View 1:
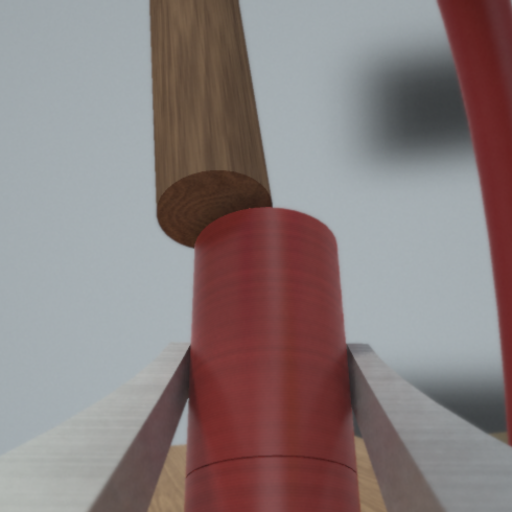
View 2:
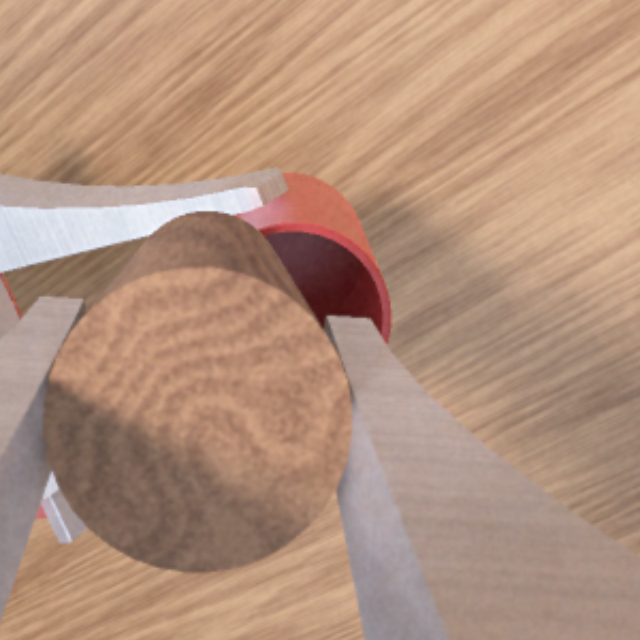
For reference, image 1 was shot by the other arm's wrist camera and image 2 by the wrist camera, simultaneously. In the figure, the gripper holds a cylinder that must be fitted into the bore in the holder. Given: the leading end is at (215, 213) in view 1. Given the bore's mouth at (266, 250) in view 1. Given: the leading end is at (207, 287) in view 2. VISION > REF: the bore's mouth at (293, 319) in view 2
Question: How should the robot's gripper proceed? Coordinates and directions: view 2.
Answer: Tilt the cylinder's tail end 7 deg toward the bottom of the picture, pivoting on its leading end. Move the cylinder 16.4 mm to the right and 6.8 mm toward the bottom of the picture. Then slide it straight in.

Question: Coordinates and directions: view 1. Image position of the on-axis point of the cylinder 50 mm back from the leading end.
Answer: (202, 84)

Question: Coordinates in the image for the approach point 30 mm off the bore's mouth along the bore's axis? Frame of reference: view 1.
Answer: (263, 163)

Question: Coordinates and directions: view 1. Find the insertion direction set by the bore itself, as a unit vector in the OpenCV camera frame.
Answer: [0.02, 0.87, -0.49]

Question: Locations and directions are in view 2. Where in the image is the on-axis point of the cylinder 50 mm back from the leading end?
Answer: (204, 319)

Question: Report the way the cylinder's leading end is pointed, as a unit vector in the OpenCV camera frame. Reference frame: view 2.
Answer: [-0.01, -0.09, 1.00]

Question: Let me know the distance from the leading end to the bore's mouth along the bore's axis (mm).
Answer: 2.8 mm

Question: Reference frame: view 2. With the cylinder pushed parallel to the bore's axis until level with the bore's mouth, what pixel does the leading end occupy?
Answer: (207, 284)

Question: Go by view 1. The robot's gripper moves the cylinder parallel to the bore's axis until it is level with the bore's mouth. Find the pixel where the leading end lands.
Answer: (214, 222)

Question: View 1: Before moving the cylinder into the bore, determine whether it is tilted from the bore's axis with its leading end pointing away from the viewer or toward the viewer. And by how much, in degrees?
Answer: Toward, 5 deg

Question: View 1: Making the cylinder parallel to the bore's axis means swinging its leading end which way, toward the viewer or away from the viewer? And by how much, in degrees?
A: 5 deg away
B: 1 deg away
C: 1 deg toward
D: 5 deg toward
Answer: A

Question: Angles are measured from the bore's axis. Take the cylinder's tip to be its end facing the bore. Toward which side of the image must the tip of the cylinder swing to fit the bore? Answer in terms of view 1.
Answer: Left

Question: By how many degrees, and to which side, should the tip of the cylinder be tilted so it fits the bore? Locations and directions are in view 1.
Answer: 5° to the left
